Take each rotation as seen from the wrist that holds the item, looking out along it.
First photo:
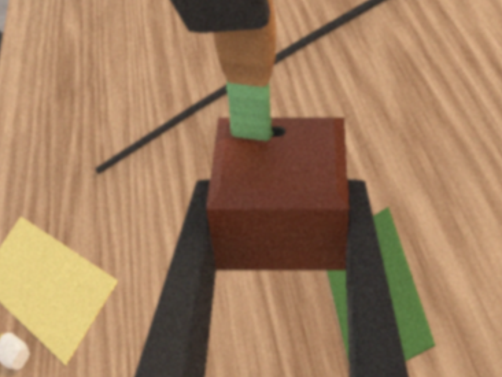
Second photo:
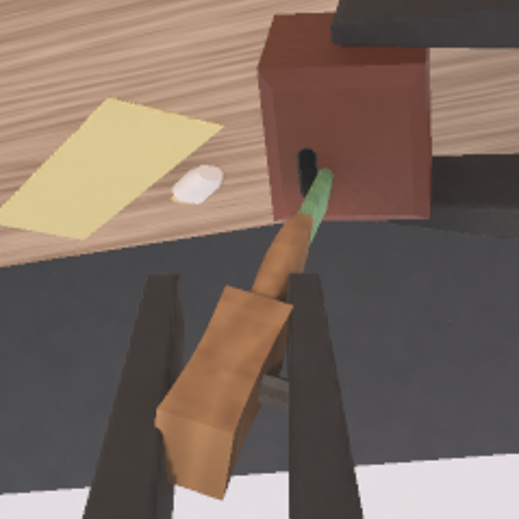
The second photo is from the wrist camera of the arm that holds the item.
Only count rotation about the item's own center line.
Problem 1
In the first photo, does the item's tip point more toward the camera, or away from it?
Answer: away
